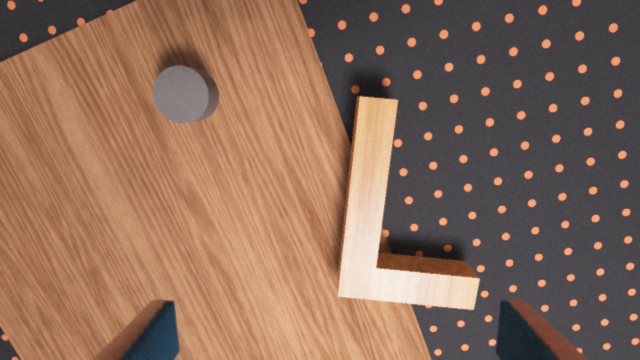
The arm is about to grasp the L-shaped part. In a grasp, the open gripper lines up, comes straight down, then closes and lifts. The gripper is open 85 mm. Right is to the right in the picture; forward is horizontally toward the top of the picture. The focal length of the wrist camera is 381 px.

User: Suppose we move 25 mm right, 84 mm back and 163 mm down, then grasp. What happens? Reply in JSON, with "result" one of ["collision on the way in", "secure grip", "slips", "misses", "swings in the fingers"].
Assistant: {"result": "collision on the way in"}

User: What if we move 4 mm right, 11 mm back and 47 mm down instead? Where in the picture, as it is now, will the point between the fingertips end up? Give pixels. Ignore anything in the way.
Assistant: [344, 279]

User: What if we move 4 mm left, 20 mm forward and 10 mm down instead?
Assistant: [320, 242]

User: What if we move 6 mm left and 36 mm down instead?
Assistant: [316, 267]

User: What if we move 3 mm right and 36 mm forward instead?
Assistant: [350, 195]
